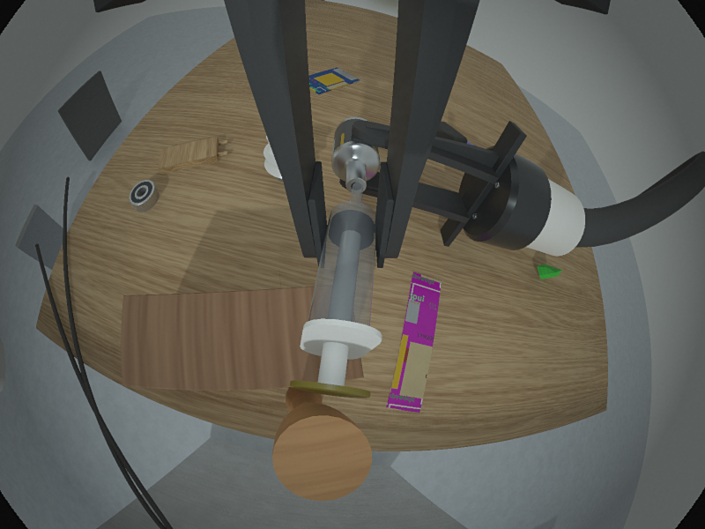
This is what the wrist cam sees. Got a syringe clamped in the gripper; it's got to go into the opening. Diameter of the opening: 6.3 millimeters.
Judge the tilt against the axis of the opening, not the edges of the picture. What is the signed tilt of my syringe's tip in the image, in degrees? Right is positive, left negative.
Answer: 6.2°

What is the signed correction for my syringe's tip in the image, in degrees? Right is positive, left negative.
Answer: -6.2°

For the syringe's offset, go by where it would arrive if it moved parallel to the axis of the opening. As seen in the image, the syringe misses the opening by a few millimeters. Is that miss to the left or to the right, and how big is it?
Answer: To the right, 1.1 mm

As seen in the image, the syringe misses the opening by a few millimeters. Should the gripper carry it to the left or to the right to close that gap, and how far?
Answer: To the left, 1.1 mm

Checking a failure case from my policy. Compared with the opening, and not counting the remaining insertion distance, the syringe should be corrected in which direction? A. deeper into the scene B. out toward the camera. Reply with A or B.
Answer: A

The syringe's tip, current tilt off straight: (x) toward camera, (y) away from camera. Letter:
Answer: x

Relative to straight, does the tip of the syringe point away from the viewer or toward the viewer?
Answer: toward
